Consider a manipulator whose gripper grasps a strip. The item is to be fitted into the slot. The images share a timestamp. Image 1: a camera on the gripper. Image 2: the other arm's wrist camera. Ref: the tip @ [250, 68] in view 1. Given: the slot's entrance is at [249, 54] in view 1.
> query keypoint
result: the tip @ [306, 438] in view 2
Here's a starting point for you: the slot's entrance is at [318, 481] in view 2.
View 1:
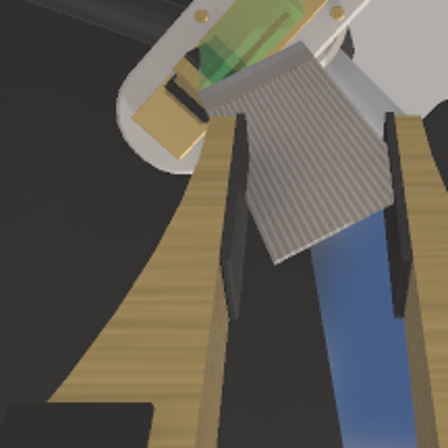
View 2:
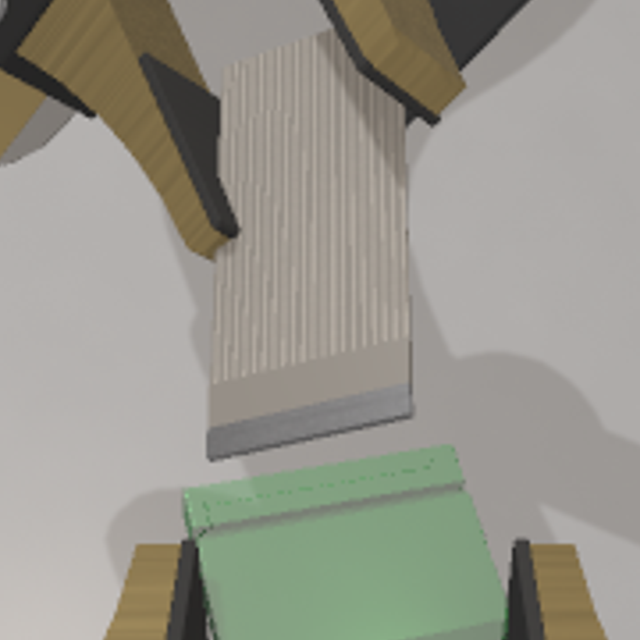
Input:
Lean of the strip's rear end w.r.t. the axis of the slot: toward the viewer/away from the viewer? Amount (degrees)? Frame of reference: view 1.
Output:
7° toward
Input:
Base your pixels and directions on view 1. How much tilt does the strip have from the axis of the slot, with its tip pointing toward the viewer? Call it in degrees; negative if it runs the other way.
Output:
-7
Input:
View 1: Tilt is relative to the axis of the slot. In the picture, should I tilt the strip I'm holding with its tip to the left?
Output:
No
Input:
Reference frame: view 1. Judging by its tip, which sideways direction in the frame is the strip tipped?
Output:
Left
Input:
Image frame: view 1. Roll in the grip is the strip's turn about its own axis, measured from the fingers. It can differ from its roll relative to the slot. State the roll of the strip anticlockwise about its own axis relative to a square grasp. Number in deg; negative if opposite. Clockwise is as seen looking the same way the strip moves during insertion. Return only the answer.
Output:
+20
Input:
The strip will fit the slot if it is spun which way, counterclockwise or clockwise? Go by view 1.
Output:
counterclockwise
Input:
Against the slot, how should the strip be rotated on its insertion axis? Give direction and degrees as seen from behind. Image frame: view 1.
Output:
Anticlockwise 29°
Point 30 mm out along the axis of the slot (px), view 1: [254, 134]
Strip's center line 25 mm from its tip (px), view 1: [283, 120]
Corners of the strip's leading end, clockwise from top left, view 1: [197, 92], [301, 40], [302, 44], [199, 96]
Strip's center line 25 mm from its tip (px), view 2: [308, 258]
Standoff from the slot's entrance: 6 mm
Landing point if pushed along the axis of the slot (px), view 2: [319, 481]
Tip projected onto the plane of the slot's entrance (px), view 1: [249, 54]
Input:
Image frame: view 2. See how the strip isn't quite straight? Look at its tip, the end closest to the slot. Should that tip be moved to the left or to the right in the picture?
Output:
Right
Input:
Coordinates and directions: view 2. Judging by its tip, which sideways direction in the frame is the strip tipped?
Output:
Left
